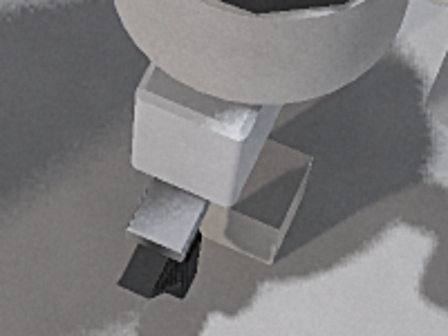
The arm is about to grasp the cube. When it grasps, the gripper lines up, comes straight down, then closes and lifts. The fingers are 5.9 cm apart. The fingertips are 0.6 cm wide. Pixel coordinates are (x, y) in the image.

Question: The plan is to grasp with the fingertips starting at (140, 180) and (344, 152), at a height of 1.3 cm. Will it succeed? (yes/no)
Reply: no
